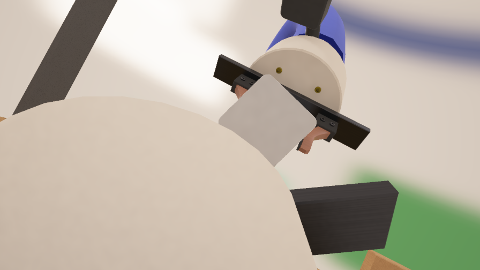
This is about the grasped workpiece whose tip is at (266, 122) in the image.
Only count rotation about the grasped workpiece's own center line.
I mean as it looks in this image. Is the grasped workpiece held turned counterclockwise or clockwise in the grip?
Clockwise
